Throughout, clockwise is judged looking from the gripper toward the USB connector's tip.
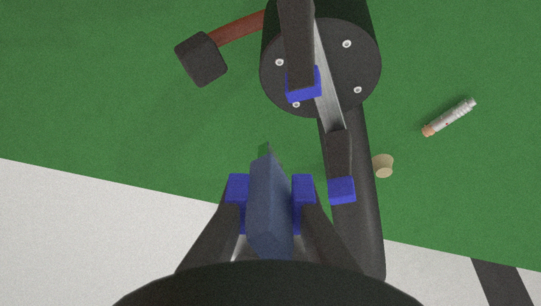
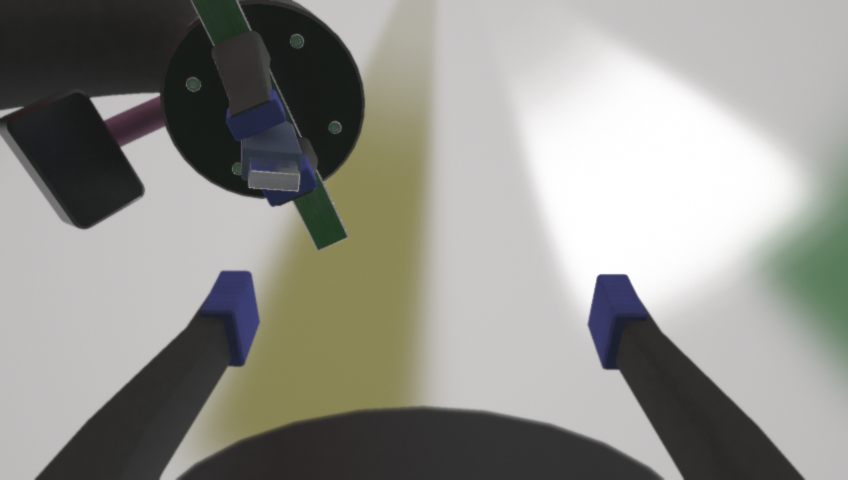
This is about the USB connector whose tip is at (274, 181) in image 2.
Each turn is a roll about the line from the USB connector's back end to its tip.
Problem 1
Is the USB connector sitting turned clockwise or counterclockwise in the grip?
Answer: Counterclockwise
